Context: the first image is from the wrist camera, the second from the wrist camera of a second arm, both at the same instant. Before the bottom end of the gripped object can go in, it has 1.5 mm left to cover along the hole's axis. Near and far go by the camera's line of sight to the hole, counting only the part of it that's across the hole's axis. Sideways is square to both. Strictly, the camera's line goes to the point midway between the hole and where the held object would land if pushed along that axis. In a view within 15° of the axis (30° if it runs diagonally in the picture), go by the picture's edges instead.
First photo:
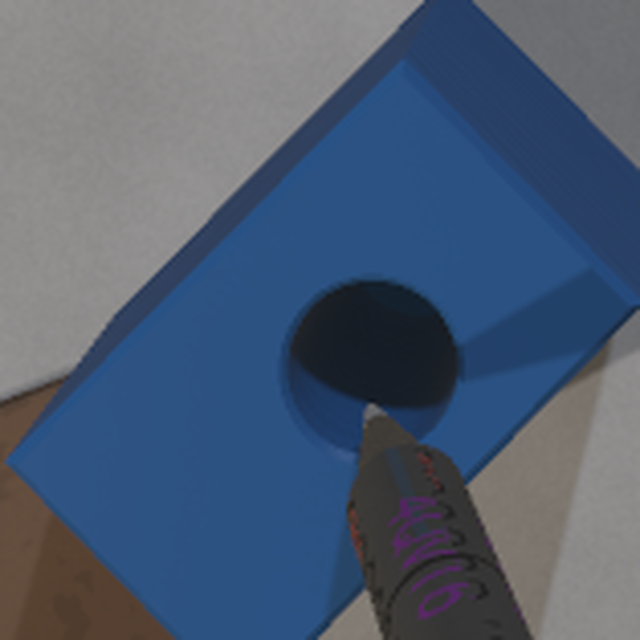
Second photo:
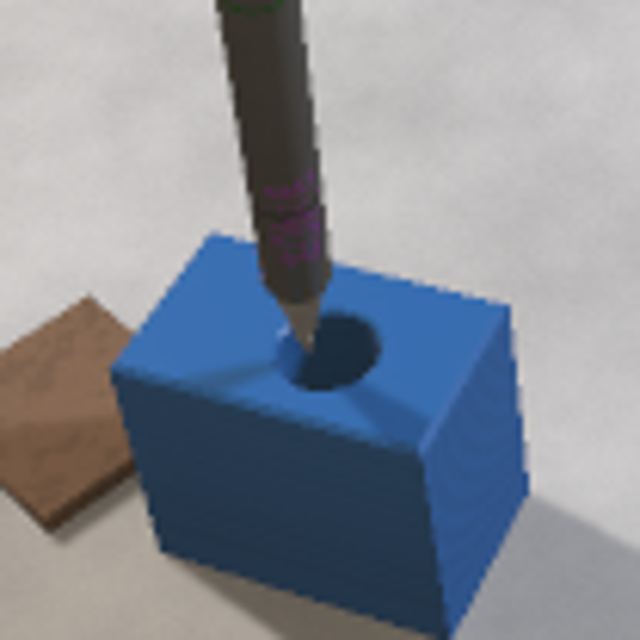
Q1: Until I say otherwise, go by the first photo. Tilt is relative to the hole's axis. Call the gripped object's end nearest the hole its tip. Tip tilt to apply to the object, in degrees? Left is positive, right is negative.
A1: -15°
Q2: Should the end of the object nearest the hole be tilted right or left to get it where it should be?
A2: right
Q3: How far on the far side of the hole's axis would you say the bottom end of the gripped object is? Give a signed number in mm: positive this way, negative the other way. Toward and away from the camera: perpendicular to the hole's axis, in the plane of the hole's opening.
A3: +3
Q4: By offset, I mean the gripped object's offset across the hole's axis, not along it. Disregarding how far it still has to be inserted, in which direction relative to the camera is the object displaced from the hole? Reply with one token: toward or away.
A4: away
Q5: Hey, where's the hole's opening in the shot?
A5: (371, 370)
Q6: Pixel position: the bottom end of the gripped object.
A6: (371, 408)
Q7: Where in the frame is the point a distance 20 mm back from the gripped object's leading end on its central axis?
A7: (403, 496)
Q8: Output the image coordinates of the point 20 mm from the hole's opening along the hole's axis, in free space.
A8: (340, 451)
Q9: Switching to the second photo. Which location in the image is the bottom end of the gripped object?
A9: (307, 349)
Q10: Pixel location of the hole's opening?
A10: (327, 349)
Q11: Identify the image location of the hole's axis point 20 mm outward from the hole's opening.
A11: (309, 251)
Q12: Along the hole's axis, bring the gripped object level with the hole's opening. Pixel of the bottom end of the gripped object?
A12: (308, 356)
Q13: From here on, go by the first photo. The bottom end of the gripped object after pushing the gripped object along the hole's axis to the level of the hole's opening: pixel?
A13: (373, 403)
